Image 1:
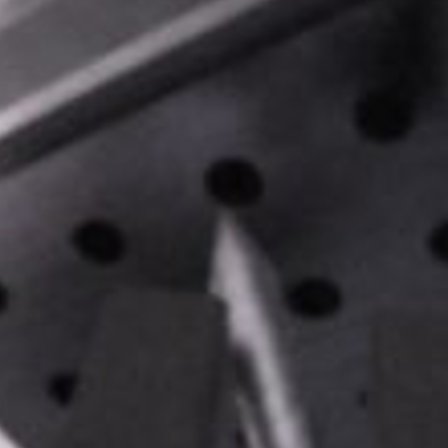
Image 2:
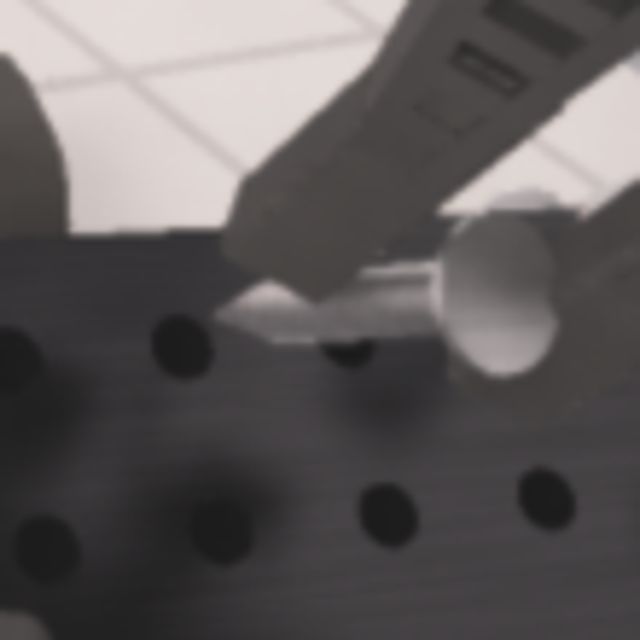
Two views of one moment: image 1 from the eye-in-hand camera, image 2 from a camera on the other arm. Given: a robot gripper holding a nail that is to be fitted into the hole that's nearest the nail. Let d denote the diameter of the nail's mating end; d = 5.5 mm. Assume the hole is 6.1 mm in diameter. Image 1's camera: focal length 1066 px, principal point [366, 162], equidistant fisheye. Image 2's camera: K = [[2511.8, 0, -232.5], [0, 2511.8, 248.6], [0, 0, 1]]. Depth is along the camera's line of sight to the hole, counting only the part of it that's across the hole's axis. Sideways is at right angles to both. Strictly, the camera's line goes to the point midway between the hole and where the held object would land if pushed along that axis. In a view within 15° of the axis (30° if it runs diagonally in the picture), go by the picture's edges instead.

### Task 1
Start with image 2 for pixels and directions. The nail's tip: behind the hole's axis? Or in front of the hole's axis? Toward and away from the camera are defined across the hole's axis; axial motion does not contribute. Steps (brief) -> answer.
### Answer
Image 2: tip at [217, 315], hole at [182, 347]
Image 1: tip at [225, 212], hole at [233, 183]
Let g be the gap along the axis, d the offset away from image 2's camera, and s the offset downward in image 2
s ≈ -0.6 mm
In image 2 it looks 4.0 mm out along the axis: 0.53 g + 0.85 d = 4.0
In image 1 it looks 2.8 mm out along the axis: 0.57 g - 0.76 d + 0.32 s = 2.8
Solving: g = 6.3 mm, d = 0.8 mm
=> behind
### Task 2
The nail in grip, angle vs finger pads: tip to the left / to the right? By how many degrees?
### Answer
17° left
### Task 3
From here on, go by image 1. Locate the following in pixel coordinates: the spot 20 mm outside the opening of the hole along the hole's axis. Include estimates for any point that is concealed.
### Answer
[207, 317]
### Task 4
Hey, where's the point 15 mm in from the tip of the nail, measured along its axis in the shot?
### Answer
[257, 335]
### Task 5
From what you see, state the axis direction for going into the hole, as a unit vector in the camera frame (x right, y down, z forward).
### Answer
[0.01, -0.54, 0.84]
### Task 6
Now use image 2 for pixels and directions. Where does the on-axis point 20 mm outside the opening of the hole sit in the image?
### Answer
[292, 273]
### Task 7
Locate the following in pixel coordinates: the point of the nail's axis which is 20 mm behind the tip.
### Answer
[380, 302]
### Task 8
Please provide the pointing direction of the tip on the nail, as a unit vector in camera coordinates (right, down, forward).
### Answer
[-0.49, 0.08, 0.87]
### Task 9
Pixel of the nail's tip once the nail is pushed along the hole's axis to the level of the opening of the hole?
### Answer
[184, 338]
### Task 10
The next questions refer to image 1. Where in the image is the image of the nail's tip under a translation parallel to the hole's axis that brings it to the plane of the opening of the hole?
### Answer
[232, 174]
